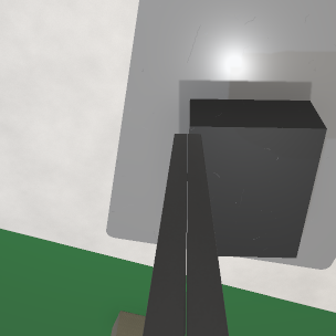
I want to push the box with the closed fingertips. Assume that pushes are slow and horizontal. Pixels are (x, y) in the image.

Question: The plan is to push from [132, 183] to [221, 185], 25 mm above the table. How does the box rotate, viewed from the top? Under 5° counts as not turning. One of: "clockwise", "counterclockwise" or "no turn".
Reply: no turn
